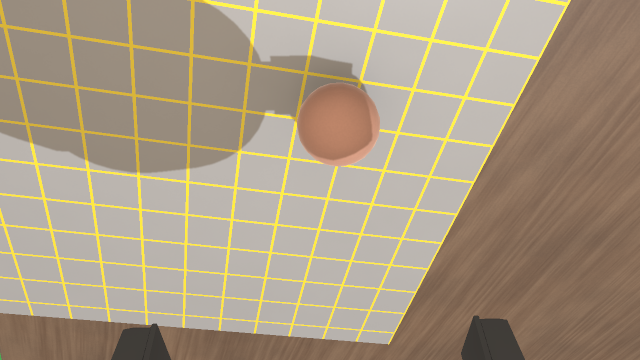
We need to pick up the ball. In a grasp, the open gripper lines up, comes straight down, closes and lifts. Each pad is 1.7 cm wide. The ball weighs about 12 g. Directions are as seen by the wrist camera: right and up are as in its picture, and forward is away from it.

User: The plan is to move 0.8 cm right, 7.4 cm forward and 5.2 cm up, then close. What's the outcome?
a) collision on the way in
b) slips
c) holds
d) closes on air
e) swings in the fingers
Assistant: b
